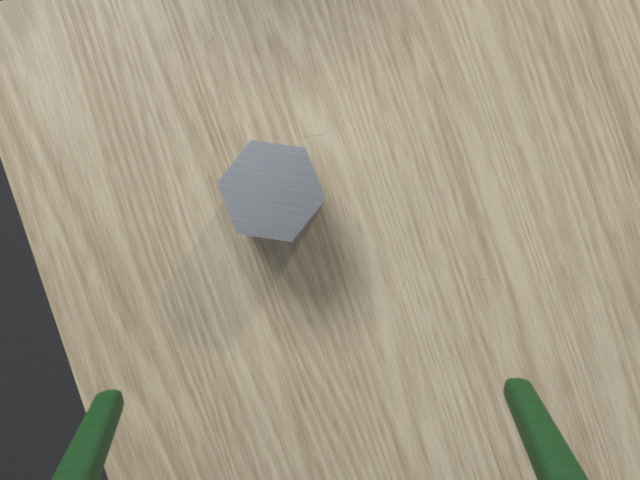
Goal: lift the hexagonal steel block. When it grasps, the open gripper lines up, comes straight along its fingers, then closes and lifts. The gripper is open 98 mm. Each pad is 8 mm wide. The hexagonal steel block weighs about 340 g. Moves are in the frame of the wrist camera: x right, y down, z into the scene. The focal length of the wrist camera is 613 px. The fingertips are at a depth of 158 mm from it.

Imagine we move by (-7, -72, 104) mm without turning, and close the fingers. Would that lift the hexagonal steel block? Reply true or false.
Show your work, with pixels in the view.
Open fingertips: (185, 165) and (415, 160)
Their height above the table: 10 mm
Way in: clear.
The fingers overlap it by 35 mm from their tips.
Width at the pads: 40 mm
Once gripped, the pads press on it about 10° from head-on.
Weight: about 340 g
Center of mass: (274, 194)
The pads can hold that.
Answer: true

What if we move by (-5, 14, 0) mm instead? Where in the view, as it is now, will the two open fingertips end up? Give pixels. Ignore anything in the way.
(104, 451) and (486, 439)

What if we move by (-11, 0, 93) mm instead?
(169, 339) and (409, 332)

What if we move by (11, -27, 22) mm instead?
(186, 284) and (519, 275)

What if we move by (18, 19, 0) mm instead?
(193, 472) and (574, 460)

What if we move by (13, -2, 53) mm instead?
(209, 353) and (494, 345)

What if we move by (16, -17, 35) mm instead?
(208, 314) and (520, 305)

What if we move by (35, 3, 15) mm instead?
(266, 394) and (611, 384)
